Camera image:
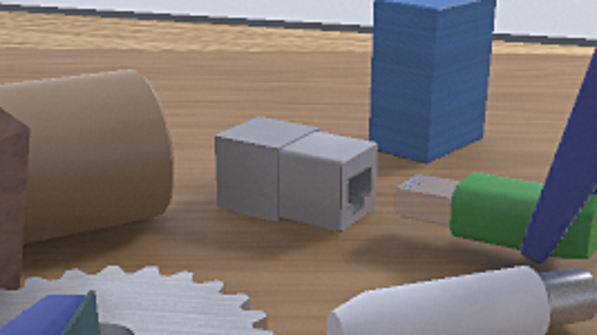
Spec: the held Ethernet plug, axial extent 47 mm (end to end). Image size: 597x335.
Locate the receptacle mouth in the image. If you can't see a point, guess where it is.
(359,187)
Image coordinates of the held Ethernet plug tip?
(404,193)
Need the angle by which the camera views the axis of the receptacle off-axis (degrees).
65
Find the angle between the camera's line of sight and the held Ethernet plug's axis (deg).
67
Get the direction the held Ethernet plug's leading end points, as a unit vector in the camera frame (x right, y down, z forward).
[-0.87, -0.21, 0.44]
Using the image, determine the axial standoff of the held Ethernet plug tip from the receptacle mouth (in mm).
12.0
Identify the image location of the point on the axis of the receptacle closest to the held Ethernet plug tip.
(403,196)
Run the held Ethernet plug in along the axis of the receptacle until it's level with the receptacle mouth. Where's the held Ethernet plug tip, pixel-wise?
(361,183)
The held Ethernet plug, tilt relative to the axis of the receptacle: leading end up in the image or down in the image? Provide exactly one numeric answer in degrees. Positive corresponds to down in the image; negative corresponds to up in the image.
1
